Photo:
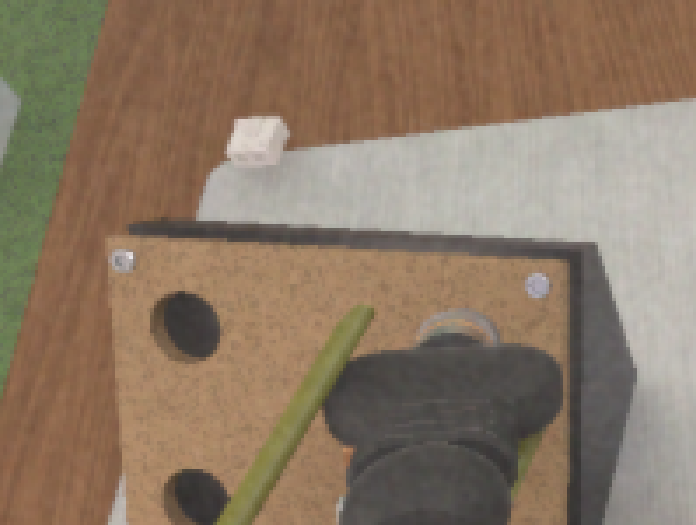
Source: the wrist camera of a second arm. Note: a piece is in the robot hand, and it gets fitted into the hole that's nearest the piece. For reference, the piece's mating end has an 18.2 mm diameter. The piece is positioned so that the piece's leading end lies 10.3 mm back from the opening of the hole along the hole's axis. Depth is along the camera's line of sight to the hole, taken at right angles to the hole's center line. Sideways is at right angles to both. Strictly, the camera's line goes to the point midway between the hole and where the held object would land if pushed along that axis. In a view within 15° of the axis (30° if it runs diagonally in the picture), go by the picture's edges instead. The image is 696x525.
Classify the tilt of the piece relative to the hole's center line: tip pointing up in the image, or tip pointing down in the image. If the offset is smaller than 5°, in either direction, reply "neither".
up
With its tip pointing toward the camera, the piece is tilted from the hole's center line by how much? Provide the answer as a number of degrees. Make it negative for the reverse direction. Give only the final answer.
-11
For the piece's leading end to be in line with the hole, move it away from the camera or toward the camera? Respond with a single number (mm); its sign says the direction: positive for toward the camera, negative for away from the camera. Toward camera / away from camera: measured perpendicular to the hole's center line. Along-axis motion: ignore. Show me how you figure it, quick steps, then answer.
Tip at (455, 343), hole at (465, 345)
Gap along the axis ≈ 10.3 mm
Pushed straight in, it lands at (473, 332)
Its miss has a component of 13.9 px toward the camera
Scale that way ≈ 3.78 px/mm
Offset = 13.9 / 3.78 = 3.7 mm
=> -3.7
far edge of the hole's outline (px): (435, 363)
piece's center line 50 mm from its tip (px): (437, 454)
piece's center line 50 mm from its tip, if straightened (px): (341, 410)
